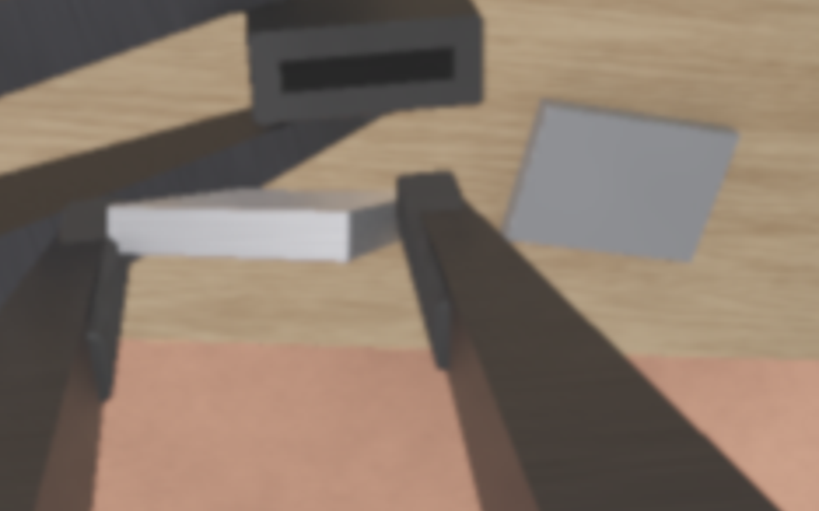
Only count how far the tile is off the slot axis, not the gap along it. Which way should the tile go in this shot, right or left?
It should go right.
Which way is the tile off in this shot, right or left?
It's off to the left.
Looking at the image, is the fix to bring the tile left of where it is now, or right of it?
The fix is to bring it right.
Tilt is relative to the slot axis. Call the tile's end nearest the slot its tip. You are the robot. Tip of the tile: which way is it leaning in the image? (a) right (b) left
a
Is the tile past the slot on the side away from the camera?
Yes
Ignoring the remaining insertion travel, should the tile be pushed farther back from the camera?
No.
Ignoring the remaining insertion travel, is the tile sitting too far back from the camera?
Yes.
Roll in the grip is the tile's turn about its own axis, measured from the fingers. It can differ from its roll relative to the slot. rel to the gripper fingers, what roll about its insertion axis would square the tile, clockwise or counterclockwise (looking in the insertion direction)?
counterclockwise
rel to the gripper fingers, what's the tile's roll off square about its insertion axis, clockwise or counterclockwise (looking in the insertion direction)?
clockwise
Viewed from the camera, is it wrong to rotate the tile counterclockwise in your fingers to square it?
No
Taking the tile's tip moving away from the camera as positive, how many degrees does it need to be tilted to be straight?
-30.3°
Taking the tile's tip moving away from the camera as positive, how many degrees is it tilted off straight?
30.3°
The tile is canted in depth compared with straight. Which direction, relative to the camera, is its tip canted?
Away from the camera
